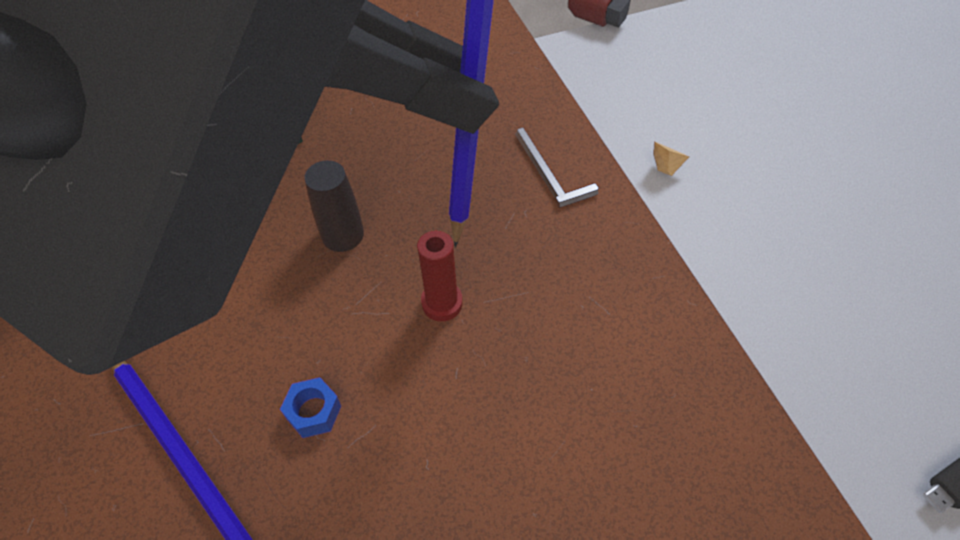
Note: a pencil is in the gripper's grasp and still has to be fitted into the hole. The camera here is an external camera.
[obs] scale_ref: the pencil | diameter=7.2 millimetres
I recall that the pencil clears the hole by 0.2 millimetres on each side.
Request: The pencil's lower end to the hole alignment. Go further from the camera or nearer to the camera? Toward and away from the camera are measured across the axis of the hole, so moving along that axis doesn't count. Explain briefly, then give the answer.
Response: Lower end at (455, 247), hole at (435, 244)
Gap along the axis ≈ 11.6 mm
Pushed straight in, it lands at (456, 265)
Its miss has a component of 22.6 px nearer to the camera
Scale that way ≈ 2.11 px/mm
Offset = 22.6 / 2.11 = 10.7 mm
=> Further
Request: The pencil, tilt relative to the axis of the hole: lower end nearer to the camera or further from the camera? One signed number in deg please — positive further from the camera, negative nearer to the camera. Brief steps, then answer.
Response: If it were straight, the pencil would be seen about 36° from end-on
It's seen about 42° from end-on
Its tail end leans 42 - 36 = 6° further from the camera, so its lower end points nearer to the camera
=> -6
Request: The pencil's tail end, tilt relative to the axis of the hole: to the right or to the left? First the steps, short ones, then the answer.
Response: Lower end at (455, 247)
50 mm back along its center line: (466, 140)
If it were straight, that would be at (447, 151)
The difference has a component of 19.7 px to the right
At about 3.23 px/mm, that's 19.7 / 3.23 = 6.1 mm
Its tail end leans asin(6.1 / 50) = 7° that way, so its lower end points to the left
=> Right
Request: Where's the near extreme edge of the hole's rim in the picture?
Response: (435, 252)
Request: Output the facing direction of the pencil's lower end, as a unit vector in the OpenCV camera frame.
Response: [-0.09, 0.64, 0.76]
